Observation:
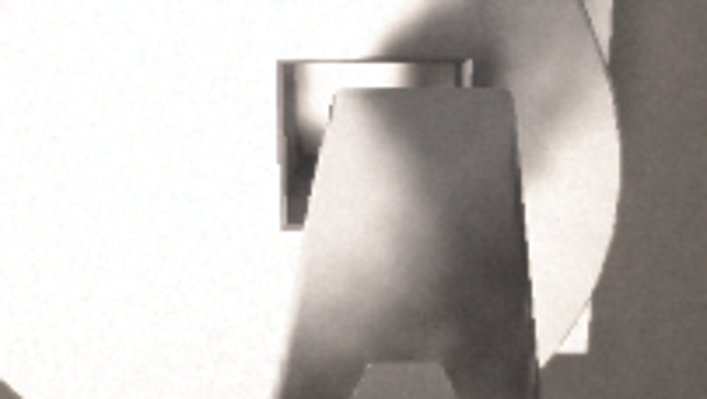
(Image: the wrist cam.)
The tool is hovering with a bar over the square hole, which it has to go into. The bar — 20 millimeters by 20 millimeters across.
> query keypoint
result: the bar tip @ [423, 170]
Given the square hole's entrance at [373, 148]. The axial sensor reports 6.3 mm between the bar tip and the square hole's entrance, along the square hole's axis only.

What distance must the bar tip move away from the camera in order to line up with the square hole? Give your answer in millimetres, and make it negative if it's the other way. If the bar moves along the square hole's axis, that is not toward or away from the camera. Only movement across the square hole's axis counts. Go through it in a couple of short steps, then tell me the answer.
Tip at [423, 170], square hole at [373, 148]
Gap along the axis ≈ 6.3 mm
Pushed straight in, it lands at [422, 146]
Its miss has a component of 1.2 px towards the camera
Scale that way ≈ 7.86 px/mm
Offset = 1.2 / 7.86 = 0.2 mm
So: 0.2
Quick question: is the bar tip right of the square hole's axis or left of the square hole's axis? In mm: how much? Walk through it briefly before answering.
Tip at [423, 170], square hole at [373, 148]
Gap along the axis ≈ 6.3 mm
Pushed straight in, it lands at [422, 146]
Its miss has a component of 49.0 px right
Scale that way ≈ 8.64 px/mm
Offset = 49.0 / 8.64 = 5.7 mm
So: 5.7 mm right
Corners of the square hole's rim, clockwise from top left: [281, 64], [464, 65], [459, 227], [286, 226]
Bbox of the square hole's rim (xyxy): [281, 64, 464, 227]
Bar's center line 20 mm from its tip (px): [418, 254]
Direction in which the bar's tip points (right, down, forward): [0.07, -0.41, 0.91]
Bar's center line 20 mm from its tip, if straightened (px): [426, 256]
